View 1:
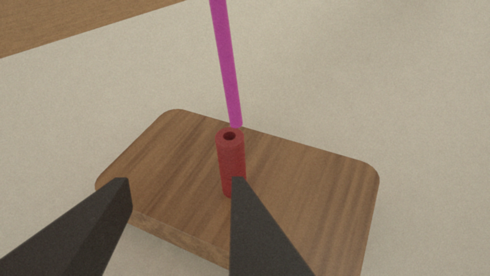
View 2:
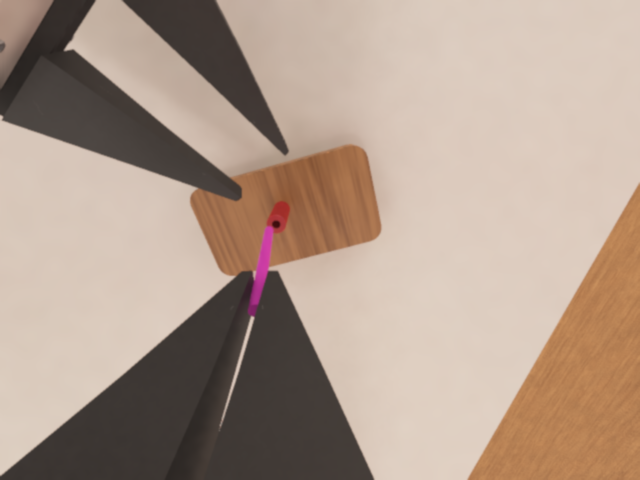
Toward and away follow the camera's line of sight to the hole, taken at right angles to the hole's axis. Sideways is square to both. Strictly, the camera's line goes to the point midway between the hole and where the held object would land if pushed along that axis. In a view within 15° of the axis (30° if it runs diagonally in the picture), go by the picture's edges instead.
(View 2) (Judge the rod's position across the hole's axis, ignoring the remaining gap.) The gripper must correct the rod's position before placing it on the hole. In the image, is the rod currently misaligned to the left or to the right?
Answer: To the left

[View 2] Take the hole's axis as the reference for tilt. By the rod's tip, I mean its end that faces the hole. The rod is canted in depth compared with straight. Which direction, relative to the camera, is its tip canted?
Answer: Away from the camera

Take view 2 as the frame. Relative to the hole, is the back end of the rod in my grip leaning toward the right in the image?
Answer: Yes

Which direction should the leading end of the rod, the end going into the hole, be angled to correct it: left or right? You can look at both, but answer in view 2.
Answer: right

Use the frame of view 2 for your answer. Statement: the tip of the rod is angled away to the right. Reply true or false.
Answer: false

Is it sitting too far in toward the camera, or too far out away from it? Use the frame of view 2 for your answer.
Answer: Too far out away from it
